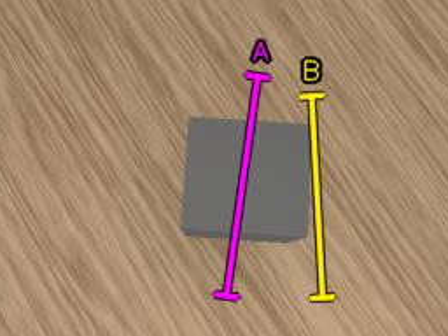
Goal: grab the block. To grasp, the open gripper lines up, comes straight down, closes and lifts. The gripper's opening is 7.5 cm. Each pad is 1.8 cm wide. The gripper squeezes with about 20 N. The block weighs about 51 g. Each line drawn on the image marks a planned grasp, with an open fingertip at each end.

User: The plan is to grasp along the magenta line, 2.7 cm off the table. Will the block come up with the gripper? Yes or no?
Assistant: Yes
